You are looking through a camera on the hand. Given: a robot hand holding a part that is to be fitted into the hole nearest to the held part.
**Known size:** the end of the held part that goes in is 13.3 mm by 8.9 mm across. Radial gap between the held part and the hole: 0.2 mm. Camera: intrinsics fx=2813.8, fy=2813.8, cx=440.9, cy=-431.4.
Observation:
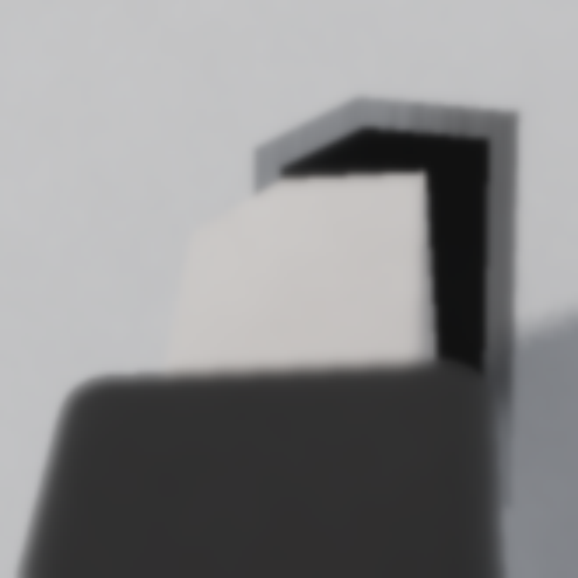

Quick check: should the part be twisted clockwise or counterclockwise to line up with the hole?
clockwise
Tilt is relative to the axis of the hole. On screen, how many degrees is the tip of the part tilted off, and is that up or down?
15°, up
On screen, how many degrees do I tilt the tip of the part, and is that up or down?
15°, down
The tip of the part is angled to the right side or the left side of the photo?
It is angled to the left side.
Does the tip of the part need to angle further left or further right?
Further right
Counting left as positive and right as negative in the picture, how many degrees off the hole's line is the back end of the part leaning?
-19°
